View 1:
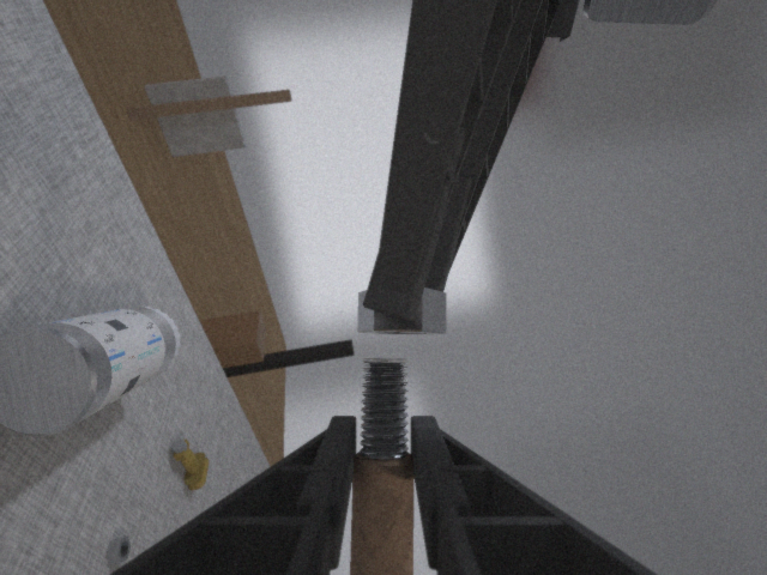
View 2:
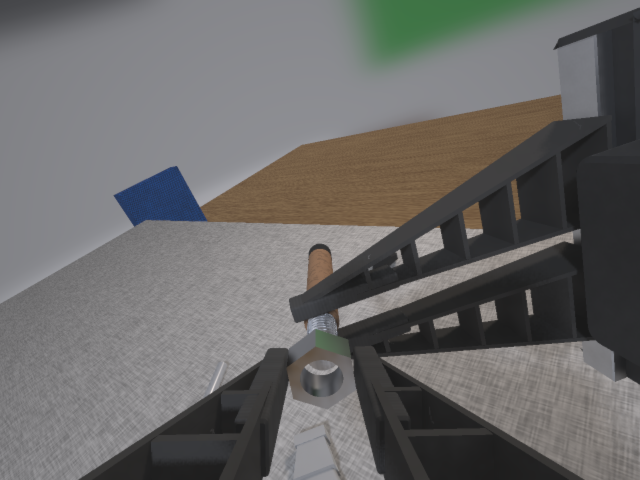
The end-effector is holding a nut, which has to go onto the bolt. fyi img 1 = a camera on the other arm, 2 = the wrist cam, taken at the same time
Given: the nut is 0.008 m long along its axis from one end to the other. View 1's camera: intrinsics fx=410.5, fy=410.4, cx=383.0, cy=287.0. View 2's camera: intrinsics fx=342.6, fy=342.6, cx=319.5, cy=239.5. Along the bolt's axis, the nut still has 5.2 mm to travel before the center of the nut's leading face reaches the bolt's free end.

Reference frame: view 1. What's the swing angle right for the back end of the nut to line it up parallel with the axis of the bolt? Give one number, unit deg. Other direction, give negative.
0.0
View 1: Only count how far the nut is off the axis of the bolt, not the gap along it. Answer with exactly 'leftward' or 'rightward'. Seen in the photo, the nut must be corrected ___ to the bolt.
leftward
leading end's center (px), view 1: [401, 333]
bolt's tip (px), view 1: [385, 358]
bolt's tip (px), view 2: [322, 356]
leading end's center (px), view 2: [321, 358]
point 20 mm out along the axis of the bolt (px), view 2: [324, 408]
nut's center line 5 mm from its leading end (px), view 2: [321, 369]
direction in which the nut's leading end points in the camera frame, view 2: [-0.01, -0.27, 0.96]
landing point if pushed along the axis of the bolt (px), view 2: [321, 347]
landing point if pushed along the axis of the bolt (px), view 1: [400, 358]
